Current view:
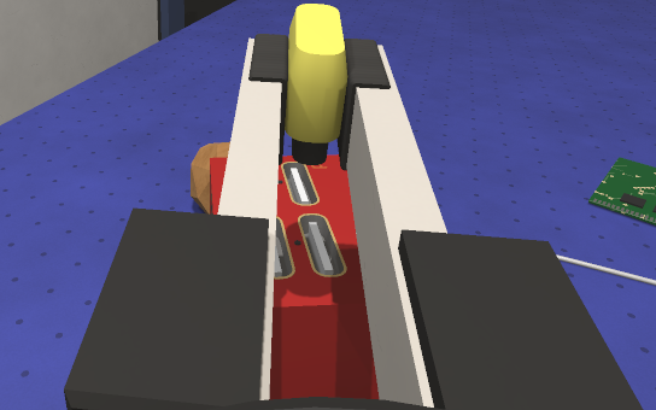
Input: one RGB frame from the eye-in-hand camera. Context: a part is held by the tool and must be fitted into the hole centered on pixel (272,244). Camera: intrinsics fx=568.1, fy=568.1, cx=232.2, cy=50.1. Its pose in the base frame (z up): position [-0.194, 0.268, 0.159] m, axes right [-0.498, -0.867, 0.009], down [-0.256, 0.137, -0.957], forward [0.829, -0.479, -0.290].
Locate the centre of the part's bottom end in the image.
(308, 127)
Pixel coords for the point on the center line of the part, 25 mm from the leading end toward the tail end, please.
(317, 37)
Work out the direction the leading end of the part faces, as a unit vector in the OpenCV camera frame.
[-0.02, 0.88, 0.47]
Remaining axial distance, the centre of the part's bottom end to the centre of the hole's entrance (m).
0.046 m
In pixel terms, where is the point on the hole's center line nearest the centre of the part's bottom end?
(277, 101)
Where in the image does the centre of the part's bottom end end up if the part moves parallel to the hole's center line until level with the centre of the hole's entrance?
(300, 283)
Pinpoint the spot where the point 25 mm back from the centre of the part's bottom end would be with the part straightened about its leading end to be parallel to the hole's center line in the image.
(313, 29)
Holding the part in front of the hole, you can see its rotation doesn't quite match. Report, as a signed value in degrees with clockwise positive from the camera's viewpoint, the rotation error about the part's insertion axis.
+9 degrees
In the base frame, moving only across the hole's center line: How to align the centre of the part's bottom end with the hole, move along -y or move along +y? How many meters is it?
-y, 0.003 m
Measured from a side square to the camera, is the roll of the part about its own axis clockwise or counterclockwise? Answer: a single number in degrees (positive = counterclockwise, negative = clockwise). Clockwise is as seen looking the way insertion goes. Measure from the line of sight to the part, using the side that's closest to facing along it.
5
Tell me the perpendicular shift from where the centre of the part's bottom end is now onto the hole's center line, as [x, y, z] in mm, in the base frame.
[18.1, -3.0, 0.0]
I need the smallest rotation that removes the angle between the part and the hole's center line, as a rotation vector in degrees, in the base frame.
[5, 10, 0]
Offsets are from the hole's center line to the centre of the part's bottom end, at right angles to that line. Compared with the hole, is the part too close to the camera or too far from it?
Too close
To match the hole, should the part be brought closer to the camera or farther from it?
Farther
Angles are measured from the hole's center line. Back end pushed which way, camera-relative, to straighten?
Away from the camera.
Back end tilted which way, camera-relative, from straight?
Toward the camera.
